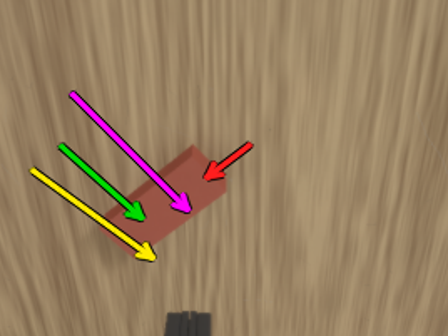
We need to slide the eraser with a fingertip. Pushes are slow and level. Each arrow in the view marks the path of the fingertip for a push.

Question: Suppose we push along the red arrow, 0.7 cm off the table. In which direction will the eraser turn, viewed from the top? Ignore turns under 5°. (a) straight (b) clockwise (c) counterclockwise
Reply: a
